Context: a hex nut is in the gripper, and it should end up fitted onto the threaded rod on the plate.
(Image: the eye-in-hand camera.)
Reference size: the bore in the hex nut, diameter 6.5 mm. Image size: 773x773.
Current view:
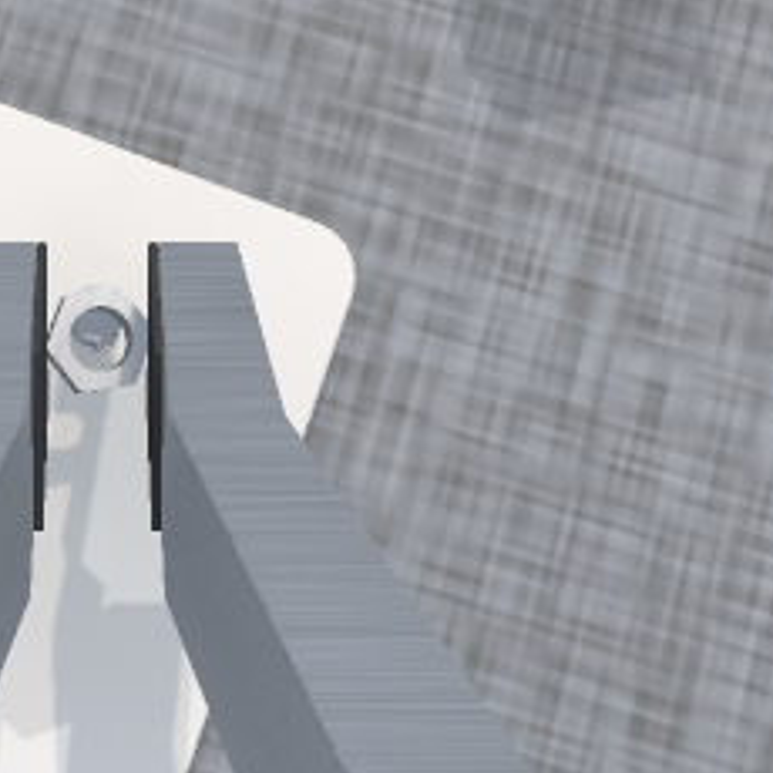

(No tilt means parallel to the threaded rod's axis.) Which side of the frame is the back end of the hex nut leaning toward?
Right
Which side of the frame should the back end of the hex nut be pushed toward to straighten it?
Left
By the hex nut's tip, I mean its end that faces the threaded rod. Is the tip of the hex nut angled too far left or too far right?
Too far left
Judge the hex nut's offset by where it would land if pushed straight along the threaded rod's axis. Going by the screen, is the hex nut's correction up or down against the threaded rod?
The correction is up on the screen.
